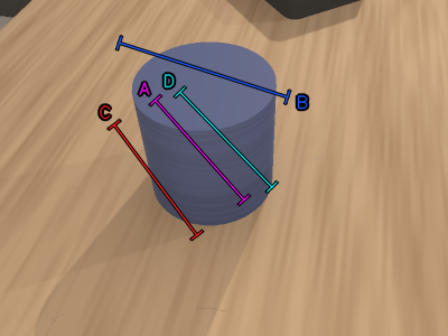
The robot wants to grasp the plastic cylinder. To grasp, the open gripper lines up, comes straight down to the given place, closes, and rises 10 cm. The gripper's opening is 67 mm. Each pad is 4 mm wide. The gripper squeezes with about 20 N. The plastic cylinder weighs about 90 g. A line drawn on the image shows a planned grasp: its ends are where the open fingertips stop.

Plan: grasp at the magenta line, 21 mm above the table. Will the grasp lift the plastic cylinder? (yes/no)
yes
